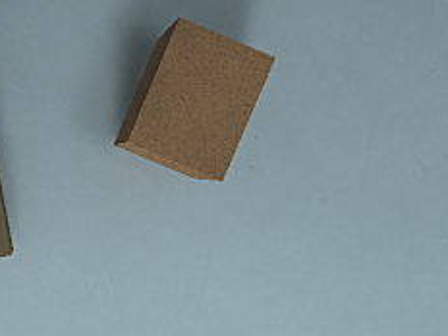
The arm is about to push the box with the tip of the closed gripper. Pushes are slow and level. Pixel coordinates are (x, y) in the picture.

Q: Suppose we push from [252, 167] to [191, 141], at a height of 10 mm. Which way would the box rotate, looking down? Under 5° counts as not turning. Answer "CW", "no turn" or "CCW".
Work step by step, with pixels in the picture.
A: In the picture, it goes mostly left.
The center of mass is at [187, 105]. Projected to the push's height, it's at [180, 107].
The push's line passes below the center of mass.
Pushing left, below the center of mass, turns it clockwise.
Answer: CW
